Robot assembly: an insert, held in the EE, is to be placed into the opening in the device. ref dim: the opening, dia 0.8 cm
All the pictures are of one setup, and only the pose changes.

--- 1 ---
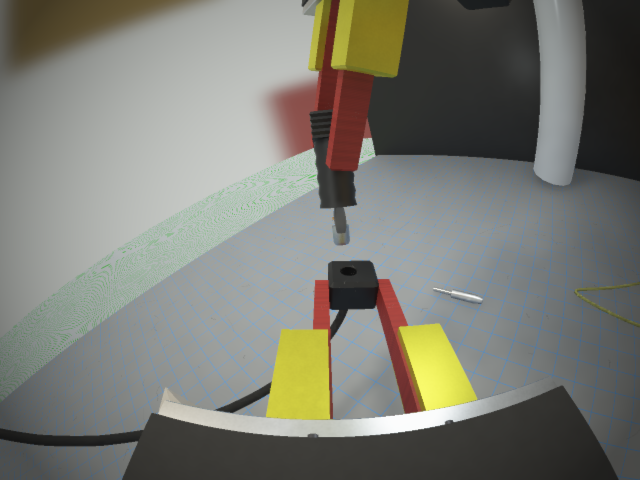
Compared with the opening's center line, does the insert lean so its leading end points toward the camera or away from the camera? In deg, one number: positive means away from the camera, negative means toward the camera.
-18
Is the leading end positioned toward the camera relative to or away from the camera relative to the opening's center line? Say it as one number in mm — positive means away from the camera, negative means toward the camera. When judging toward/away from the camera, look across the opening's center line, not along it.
0
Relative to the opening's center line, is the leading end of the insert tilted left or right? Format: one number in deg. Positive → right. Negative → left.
7
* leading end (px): (342, 243)
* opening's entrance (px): (348, 270)
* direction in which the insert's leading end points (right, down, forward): [0.10, 0.98, 0.18]

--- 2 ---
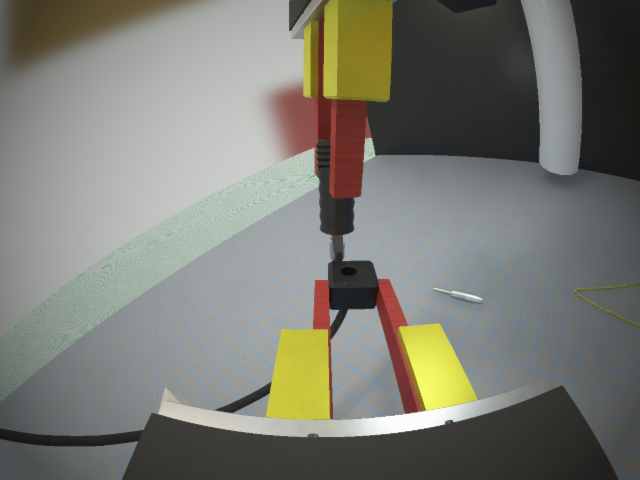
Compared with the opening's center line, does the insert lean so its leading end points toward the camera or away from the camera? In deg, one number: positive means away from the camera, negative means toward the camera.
-3
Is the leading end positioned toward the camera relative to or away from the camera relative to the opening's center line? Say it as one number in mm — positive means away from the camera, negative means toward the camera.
9
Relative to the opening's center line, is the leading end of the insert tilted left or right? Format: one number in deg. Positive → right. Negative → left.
2
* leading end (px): (337, 258)
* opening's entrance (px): (348, 270)
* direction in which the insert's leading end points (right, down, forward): [0.03, 0.90, 0.44]

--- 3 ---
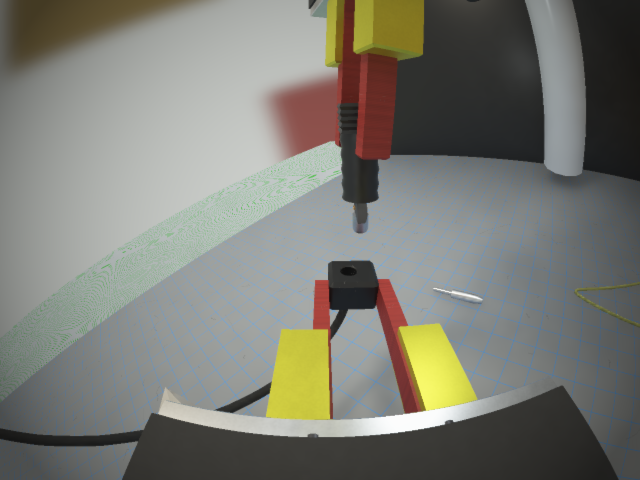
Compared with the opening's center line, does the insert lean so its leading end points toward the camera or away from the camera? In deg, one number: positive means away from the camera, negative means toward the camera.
1
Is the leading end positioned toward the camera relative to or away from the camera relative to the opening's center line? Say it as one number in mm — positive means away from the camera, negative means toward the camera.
10
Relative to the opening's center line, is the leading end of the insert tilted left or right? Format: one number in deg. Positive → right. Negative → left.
3
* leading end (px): (360, 230)
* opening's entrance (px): (348, 270)
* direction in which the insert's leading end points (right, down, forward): [0.06, 0.87, 0.49]

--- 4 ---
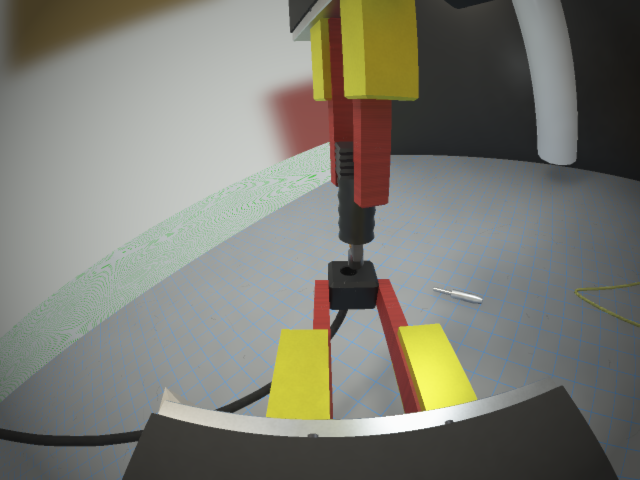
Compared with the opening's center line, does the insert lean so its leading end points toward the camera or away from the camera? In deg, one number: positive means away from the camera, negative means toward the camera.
1
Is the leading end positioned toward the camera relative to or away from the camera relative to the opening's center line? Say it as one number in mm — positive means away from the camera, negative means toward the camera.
4
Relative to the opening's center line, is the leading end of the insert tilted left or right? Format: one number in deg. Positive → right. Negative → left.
2
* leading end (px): (355, 266)
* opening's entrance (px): (348, 270)
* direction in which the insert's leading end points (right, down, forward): [0.05, 0.87, 0.49]

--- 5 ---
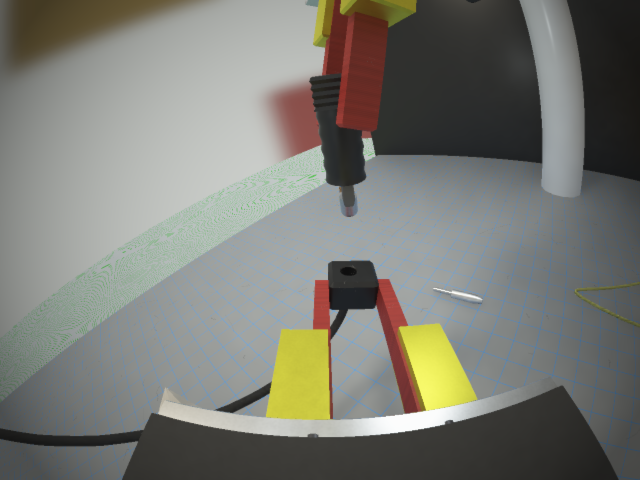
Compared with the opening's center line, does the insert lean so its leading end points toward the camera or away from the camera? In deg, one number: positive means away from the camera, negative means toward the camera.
8
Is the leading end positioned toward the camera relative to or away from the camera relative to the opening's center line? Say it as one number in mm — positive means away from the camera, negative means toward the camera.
3
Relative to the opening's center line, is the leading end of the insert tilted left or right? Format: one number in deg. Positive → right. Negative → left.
7
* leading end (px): (349, 213)
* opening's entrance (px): (348, 270)
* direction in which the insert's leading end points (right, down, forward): [0.14, 0.80, 0.58]

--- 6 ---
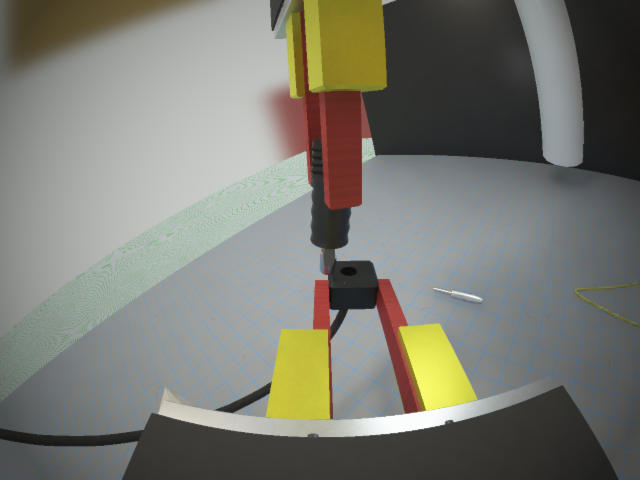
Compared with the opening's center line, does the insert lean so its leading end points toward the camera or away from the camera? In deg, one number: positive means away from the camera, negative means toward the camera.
0
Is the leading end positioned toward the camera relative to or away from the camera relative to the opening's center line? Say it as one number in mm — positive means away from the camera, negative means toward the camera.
-4
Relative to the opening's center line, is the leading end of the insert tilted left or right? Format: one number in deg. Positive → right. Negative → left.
-3
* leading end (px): (327, 271)
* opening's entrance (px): (348, 270)
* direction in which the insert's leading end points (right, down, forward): [-0.04, 0.87, 0.49]

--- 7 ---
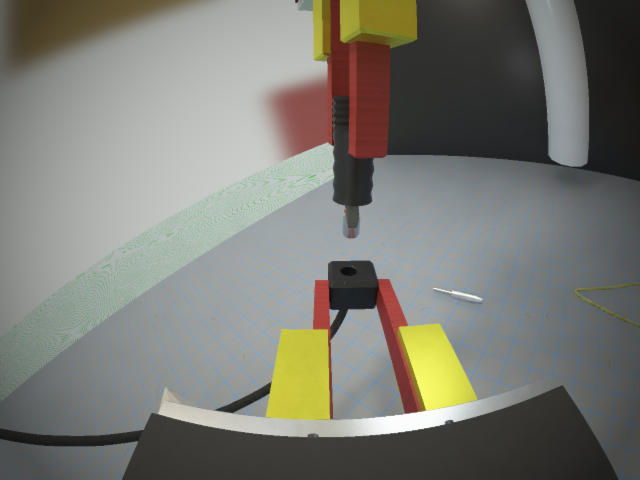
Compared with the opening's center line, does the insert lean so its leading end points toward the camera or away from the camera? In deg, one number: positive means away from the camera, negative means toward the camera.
0
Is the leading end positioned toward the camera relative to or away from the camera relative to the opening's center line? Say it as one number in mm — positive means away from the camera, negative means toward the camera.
0
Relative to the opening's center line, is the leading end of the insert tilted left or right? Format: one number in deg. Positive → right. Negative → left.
0
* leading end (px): (350, 235)
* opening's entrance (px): (348, 270)
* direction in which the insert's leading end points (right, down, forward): [0.01, 0.88, 0.48]

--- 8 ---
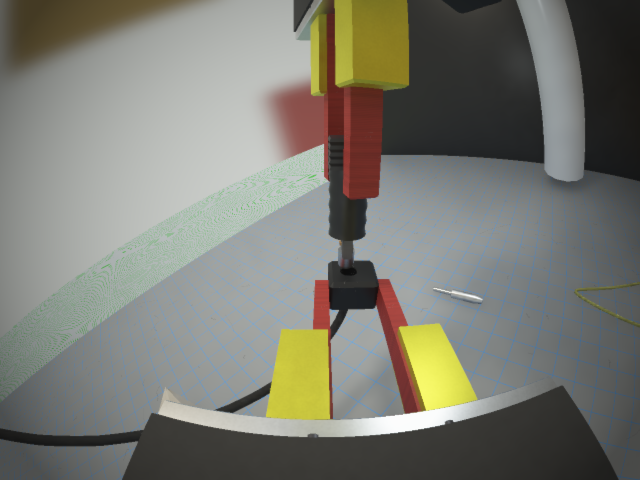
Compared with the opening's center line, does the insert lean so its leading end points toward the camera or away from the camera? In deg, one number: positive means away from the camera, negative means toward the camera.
-2
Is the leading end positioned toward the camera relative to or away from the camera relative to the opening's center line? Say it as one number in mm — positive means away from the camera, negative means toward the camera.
-1
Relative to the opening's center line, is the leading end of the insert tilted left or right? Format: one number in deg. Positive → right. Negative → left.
0
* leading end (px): (345, 265)
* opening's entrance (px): (348, 270)
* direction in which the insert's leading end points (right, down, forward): [0.01, 0.90, 0.45]
